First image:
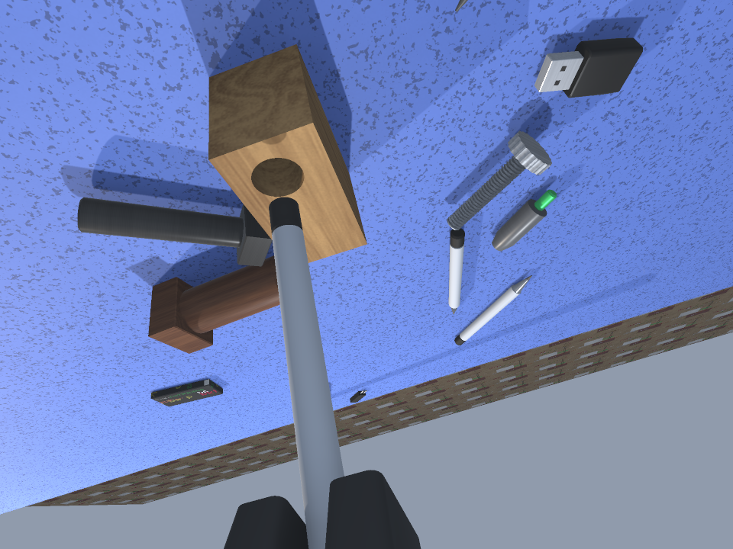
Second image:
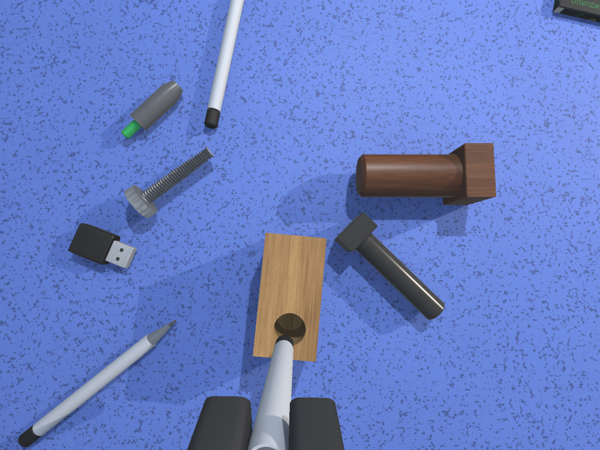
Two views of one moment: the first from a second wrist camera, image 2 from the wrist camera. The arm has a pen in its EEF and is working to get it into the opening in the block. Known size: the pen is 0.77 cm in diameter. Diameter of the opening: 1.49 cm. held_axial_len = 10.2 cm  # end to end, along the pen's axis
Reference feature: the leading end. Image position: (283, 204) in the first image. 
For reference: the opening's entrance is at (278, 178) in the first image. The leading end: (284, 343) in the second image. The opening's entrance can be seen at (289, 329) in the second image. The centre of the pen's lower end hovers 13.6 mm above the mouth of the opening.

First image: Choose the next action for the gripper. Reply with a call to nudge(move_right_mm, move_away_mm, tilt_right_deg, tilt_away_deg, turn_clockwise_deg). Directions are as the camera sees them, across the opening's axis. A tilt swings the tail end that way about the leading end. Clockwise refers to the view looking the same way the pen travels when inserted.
nudge(-0.5, 3.5, -1, 0, 0)
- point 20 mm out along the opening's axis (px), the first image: (284, 232)
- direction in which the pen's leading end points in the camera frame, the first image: [-0.21, -0.83, 0.52]
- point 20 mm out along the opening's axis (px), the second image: (288, 340)
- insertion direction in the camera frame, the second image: [-0.02, 0.09, 1.00]
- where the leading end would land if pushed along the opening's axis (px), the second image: (285, 336)
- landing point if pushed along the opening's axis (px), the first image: (278, 168)
